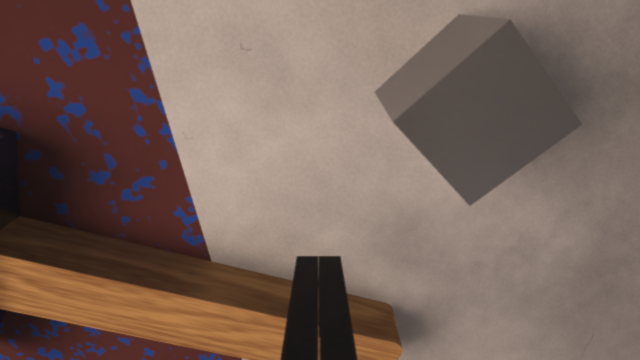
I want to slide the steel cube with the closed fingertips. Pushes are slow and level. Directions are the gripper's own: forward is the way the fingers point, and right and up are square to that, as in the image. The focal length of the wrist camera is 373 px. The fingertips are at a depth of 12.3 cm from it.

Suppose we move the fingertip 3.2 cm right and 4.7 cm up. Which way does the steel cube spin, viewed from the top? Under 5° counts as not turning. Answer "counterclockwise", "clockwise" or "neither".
clockwise
